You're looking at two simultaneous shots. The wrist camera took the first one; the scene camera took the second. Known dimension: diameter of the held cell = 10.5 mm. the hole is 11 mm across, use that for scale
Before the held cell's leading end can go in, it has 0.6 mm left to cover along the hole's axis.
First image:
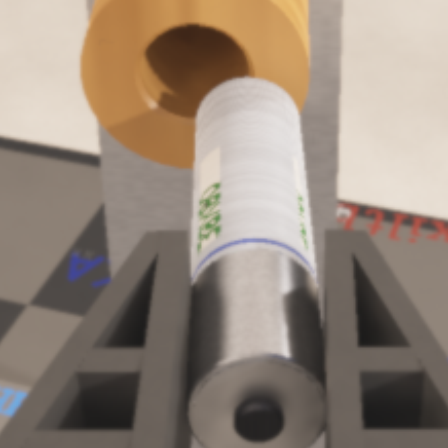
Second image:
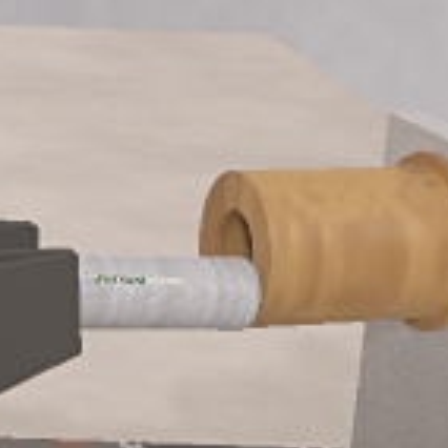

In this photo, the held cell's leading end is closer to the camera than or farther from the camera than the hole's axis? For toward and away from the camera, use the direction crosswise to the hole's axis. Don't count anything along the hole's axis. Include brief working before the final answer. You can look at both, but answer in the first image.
The first image: tip at (247, 121), hole at (194, 75)
The second image: tip at (243, 294), hole at (234, 249)
Let g be the gap along the axis, d the offset away from the first image's camera, and s the offset to the right in the first image
s ≈ 5.7 mm
In the first image it looks 4.0 mm out along the axis: 0.52 g + 0.85 d - 0.04 s = 4.0
In the second image it looks -1.1 mm out along the axis: 0.89 g + 0.18 d - 0.42 s = -1.1
Solving: g = 0.5 mm, d = 4.7 mm
Answer: Farther
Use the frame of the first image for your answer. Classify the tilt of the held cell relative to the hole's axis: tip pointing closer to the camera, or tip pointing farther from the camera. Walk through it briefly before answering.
If it were straight, the held cell would be seen about 33° from end-on
It's seen about 29° from end-on
Its tail end leans 33 - 29 = 4° closer to the camera, so its tip points farther from the camera
Answer: Farther
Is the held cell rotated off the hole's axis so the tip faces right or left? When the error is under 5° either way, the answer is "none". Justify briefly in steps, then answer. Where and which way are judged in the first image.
Tip at (247, 121)
30 mm back along its center line: (254, 297)
If it were straight, that would be at (236, 319)
The difference has a component of 15.2 px right
At about 12.2 px/mm, that's 15.2 / 12.2 = 1.2 mm
Its tail end leans asin(1.2 / 30) = 2° that way, so its tip points left
Answer: none
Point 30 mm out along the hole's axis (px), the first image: (170, 266)
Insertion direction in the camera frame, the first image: [0.00, -0.52, 0.85]
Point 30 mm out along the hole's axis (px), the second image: (43, 257)
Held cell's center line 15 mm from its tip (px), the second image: (152, 292)
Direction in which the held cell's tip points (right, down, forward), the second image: [0.87, 0.00, 0.49]
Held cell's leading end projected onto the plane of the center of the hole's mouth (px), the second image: (246, 294)
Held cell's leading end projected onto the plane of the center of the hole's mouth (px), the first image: (247, 118)
